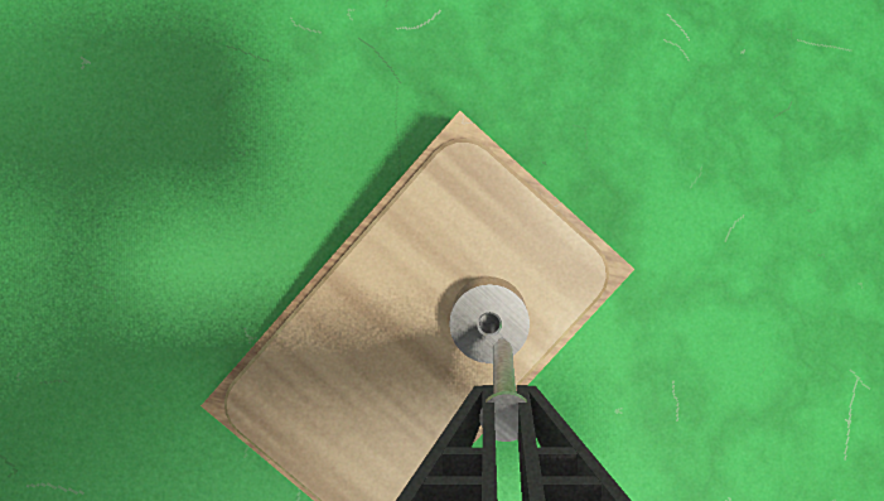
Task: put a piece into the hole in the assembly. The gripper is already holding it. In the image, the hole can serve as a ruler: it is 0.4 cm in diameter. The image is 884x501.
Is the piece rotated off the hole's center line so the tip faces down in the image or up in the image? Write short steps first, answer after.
Tip at [501, 338]
30 mm back along its center line: [506, 416]
If it were straight, that would be at [506, 380]
The difference has a component of 36.8 px down in the image
At about 6.55 px/mm, that's 36.8 / 6.55 = 5.6 mm
Its rear end leans asin(5.6 / 30) = 11° that way, so its tip points up in the image
=> up

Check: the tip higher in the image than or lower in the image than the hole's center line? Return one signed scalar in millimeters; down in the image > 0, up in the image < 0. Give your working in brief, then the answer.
Tip at [501, 338], hole at [489, 324]
Gap along the axis ≈ 10.7 mm
Pushed straight in, it lands at [500, 326]
Its miss has a component of 2.2 px down in the image
Scale that way ≈ 5.03 px/mm
Offset = 2.2 / 5.03 = 0.4 mm
=> +0.4

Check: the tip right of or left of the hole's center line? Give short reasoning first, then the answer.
Tip at [501, 338], hole at [489, 324]
Gap along the axis ≈ 10.7 mm
Pushed straight in, it lands at [500, 326]
Its miss has a component of 10.9 px right
Scale that way ≈ 5.12 px/mm
Offset = 10.9 / 5.12 = 2.1 mm
=> right
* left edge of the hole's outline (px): [479, 324]
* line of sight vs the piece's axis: 23°
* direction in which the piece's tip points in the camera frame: [0.00, -0.31, 0.95]
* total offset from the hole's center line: 2.2 mm
